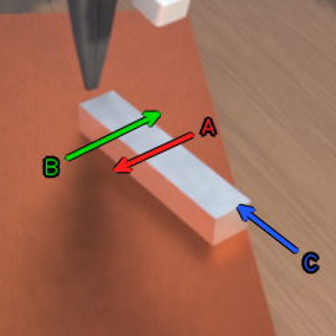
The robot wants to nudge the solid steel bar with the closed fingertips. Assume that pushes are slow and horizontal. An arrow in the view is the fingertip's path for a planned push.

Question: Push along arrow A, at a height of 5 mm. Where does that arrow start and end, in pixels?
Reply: From [191, 135] to [116, 169]

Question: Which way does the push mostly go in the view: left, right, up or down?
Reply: left

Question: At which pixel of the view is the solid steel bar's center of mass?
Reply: [159, 163]

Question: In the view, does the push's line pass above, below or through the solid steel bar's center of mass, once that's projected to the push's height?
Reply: Above it

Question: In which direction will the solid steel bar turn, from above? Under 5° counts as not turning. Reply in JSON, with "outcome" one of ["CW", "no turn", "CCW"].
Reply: {"outcome": "CCW"}
